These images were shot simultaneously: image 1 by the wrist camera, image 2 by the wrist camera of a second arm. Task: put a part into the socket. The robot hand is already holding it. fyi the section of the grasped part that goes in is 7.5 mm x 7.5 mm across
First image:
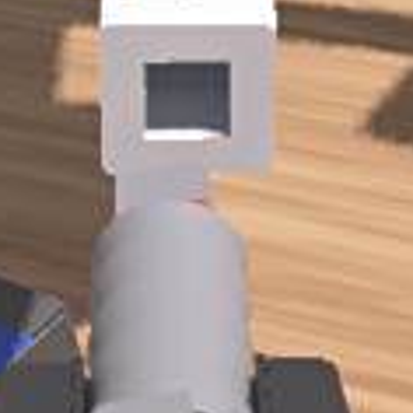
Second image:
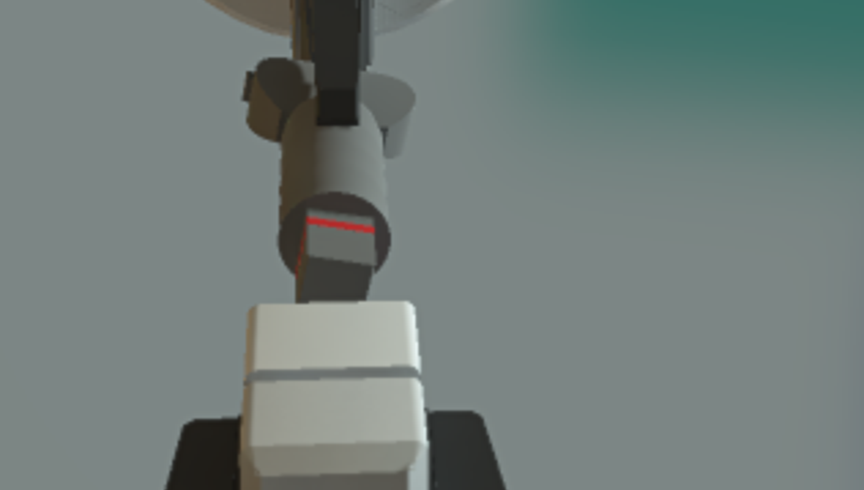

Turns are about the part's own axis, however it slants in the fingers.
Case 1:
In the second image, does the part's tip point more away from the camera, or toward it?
toward

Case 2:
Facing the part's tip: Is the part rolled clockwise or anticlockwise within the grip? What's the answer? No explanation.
clockwise

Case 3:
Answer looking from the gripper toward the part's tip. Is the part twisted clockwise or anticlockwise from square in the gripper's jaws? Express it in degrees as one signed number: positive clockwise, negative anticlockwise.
-12

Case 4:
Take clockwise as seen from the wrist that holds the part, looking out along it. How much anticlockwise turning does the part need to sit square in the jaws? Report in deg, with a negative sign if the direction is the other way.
-12
